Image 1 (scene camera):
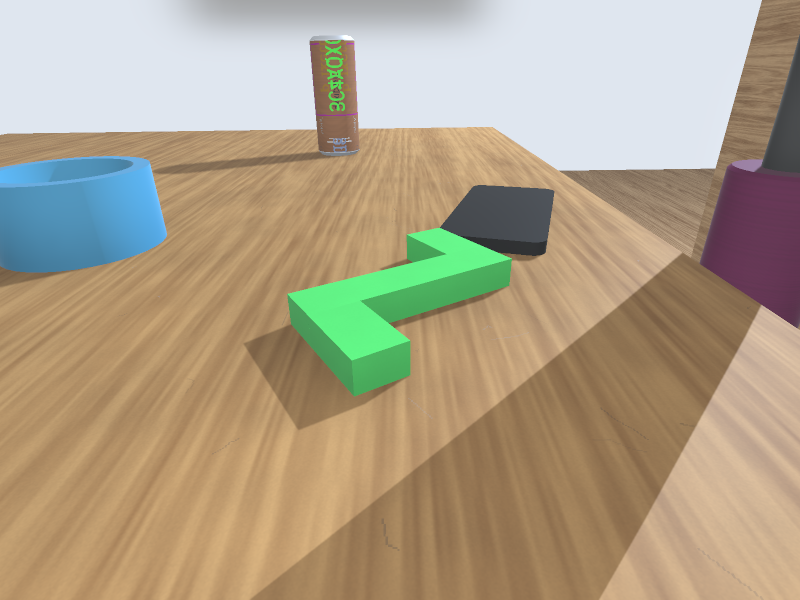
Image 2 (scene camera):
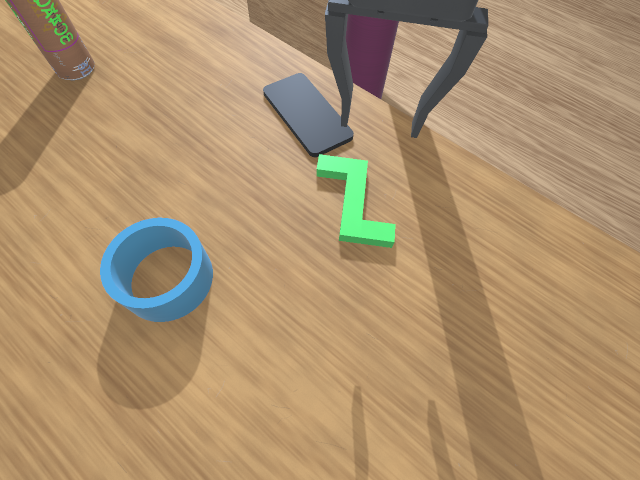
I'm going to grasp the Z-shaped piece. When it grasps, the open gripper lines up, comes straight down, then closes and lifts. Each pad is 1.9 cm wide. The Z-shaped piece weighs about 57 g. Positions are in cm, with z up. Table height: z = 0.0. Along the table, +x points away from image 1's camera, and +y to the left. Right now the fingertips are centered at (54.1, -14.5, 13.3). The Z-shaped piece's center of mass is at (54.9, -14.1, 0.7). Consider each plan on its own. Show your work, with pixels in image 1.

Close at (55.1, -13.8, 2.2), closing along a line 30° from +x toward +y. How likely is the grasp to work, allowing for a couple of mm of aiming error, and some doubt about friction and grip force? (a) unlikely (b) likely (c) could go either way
Open fingertips: (374, 240) and (436, 279)
Their height above the table: 2.2 cm
Way in: clear.
Between the pads: nothing. They close 0.8 cm short of it.
Answer: a

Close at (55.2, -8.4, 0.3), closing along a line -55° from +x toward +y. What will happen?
Open fingertips: (232, 312) and (343, 282)
Their height above the table: 0.3 cm
Way in: clear.
Between the pads: nothing. They close 1.1 cm to the side of it.
Answer: The fingers miss it, and close on air.

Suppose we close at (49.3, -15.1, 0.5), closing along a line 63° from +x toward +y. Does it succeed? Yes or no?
Open fingertips: (370, 341) and (513, 379)
Their height above the table: 0.5 cm
Way in: a finger hits the Z-shaped piece at (356, 331).
Answer: No

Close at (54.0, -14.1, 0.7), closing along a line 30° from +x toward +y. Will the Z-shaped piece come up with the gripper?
Open fingertips: (379, 278) and (444, 326)
Their height above the table: 0.7 cm
Way in: clear.
The fingers overlap it by 0.8 cm from their tips.
Width at the pads: 2.3 cm
Once gripped, the pads press on it head-on.
Weight: about 57 g
Center of mass: (408, 289), 0.5 cm horizontally from the middle of where it's gripped
The pads can hold that.
Answer: Yes

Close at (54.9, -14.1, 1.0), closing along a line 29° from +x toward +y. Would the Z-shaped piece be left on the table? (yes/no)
Open fingertips: (380, 264) and (441, 307)
Their height above the table: 1.0 cm
Way in: clear.
The fingers overlap it by 0.4 cm from their tips.
Width at the pads: 2.3 cm
Once gripped, the pads press on it head-on.
Weight: about 57 g
Center of mass: (408, 289), 0.1 cm horizontally from the middle of where it's gripped
The pads can hold that.
Answer: no

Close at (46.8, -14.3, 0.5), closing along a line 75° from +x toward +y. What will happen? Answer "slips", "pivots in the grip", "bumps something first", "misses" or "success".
Open fingertips: (335, 388) and (508, 416)
Their height above the table: 0.5 cm
Way in: a finger hits the Z-shaped piece at (343, 350).
Answer: bumps something first
